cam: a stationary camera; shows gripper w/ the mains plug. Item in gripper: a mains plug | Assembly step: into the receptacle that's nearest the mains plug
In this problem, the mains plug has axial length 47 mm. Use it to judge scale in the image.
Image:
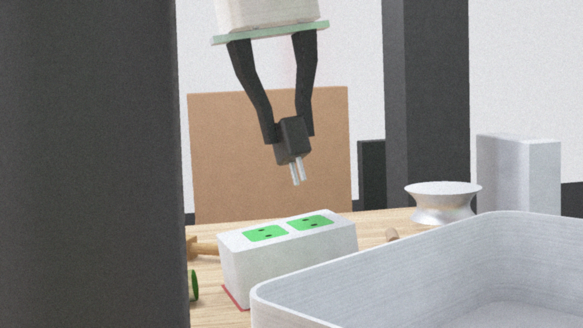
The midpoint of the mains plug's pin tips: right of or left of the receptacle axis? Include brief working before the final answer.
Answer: Leading end at [300, 182], receptacle at [309, 222]
Gap along the axis ≈ 29.3 mm
Pushed straight in, it lands at [306, 220]
Its miss has a component of 3.3 px left
Scale that way ≈ 1.34 px/mm
Offset = 3.3 / 1.34 = 2.5 mm
=> left

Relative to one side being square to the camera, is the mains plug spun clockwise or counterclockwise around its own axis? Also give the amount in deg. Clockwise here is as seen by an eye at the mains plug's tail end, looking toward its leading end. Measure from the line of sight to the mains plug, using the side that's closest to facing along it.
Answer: counterclockwise, 18°

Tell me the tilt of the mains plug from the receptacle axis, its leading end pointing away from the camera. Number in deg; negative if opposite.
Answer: -18

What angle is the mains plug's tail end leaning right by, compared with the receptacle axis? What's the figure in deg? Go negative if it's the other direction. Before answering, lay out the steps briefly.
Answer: Leading end at [300, 182]
30 mm back along its center line: [290, 144]
If it were straight, that would be at [294, 143]
The difference has a component of 3.9 px left
At about 1.34 px/mm, that's 3.9 / 1.34 = 2.9 mm
Its tail end leans asin(2.9 / 30) = 6° that way, so its leading end points right
=> -6

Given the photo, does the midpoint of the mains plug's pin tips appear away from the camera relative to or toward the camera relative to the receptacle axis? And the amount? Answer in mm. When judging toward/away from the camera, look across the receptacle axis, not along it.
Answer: Hard to tell from this view: somewhere between 4.0 mm toward and 9.0 mm away. A closer look or another angle would help.

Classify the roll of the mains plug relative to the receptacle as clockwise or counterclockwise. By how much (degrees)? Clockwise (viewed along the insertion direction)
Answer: 0°

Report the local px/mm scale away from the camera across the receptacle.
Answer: 0.3

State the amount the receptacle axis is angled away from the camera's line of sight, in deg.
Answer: 75°

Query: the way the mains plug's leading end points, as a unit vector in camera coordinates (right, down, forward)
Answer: [0.24, 0.96, -0.15]

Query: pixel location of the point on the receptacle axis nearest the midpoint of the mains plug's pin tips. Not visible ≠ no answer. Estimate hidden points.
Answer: [303, 184]
